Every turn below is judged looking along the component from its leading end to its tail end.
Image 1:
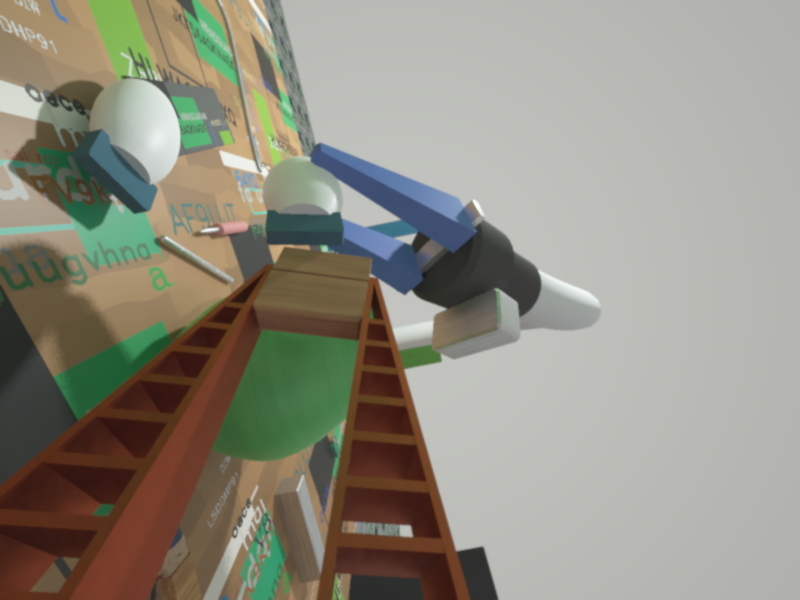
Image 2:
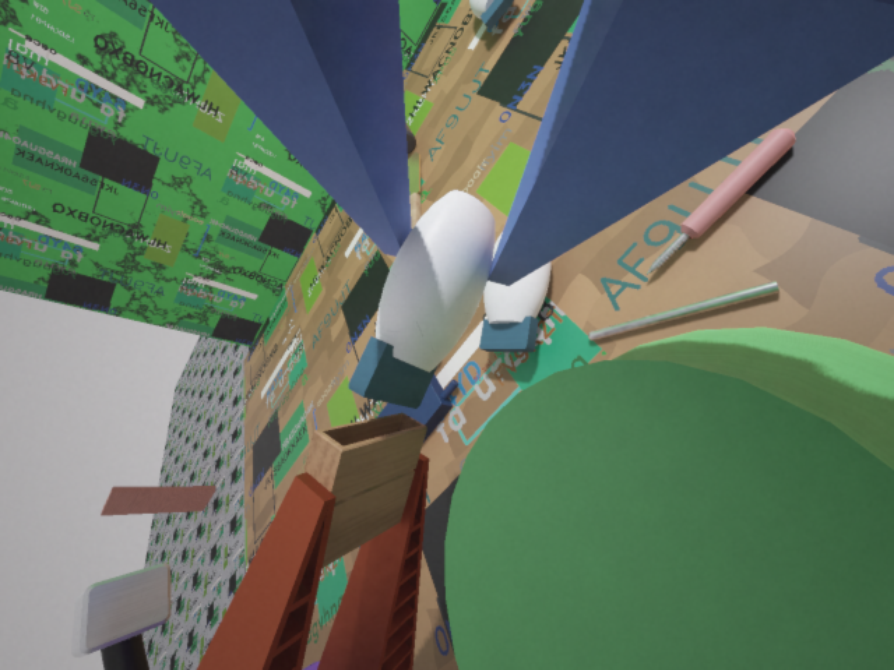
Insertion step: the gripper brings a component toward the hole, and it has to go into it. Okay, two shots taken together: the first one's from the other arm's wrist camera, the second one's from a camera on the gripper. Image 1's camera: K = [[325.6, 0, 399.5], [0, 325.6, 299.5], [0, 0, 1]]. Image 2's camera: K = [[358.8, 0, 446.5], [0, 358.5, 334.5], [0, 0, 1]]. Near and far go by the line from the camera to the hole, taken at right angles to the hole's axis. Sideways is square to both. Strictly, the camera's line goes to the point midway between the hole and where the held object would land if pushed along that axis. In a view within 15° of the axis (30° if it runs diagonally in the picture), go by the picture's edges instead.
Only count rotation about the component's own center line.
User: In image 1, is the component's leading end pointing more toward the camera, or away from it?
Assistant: toward
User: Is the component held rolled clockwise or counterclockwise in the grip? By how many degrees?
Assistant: counterclockwise, 29°
